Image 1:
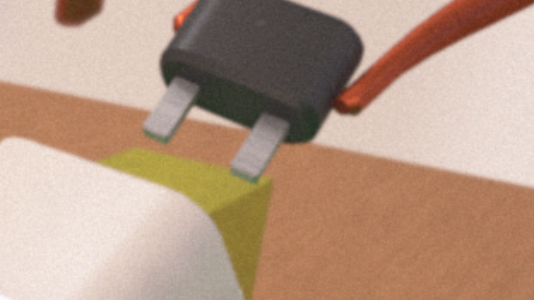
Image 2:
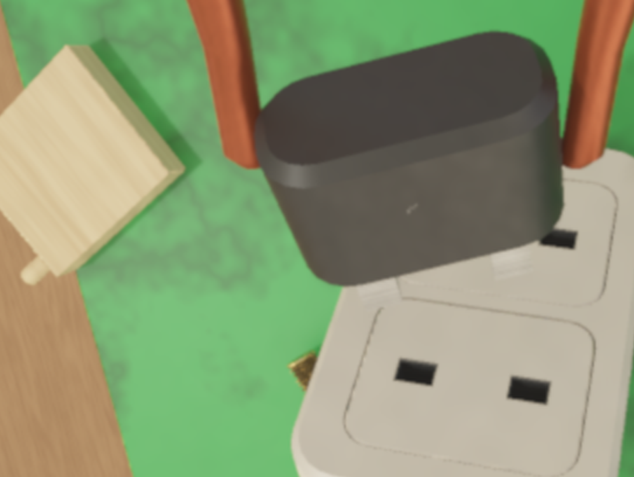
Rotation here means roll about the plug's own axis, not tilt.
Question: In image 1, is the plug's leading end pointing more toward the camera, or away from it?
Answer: Toward

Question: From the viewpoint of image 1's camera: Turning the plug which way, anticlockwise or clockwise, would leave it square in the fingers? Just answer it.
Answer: Anticlockwise
